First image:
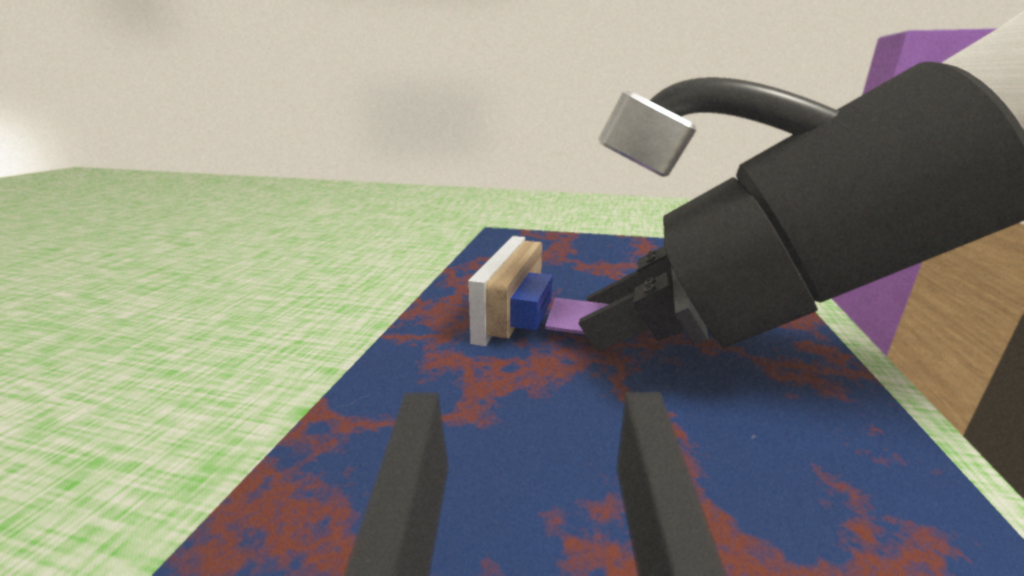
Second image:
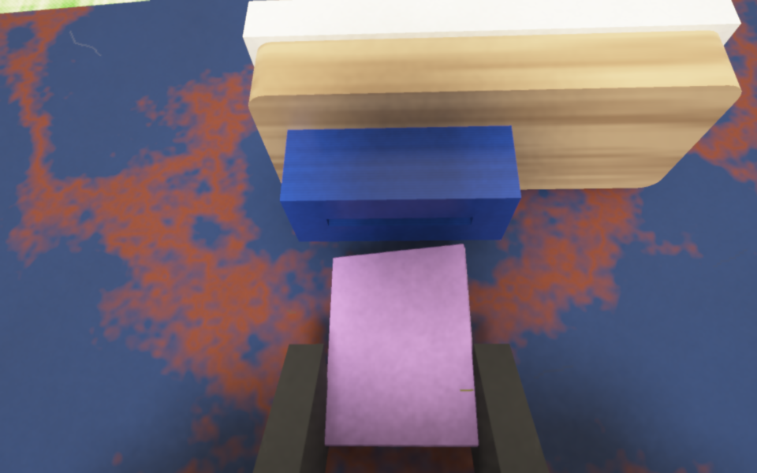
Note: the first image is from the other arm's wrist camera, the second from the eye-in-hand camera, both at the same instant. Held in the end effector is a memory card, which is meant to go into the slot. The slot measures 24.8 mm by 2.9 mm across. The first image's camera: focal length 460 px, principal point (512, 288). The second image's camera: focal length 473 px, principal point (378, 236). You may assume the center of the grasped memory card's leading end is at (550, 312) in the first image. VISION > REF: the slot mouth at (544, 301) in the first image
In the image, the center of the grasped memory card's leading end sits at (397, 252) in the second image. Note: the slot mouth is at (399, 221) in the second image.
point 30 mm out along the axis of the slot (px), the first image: (601, 308)
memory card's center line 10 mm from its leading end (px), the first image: (568, 315)
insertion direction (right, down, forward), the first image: [-0.96, -0.11, 0.25]
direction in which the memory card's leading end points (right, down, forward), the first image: [-0.96, -0.11, 0.25]
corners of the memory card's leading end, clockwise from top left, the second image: (333, 257), (463, 243), (465, 247), (337, 261)
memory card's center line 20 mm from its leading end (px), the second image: (398, 365)
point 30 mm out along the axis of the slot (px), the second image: (401, 407)
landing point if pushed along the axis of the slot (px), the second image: (397, 237)
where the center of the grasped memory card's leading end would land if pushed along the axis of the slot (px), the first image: (544, 312)
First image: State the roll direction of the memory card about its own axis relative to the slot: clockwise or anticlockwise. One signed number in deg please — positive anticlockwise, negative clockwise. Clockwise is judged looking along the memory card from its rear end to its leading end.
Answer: 14
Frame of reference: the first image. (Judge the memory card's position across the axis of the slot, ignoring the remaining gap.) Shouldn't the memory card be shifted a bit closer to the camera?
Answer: Yes
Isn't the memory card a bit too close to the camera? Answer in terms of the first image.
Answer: No
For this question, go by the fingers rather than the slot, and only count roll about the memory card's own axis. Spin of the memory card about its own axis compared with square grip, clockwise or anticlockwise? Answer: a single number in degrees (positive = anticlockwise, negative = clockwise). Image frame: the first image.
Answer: 14
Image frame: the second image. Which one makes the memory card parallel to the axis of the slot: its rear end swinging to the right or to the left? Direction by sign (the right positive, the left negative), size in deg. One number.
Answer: 0
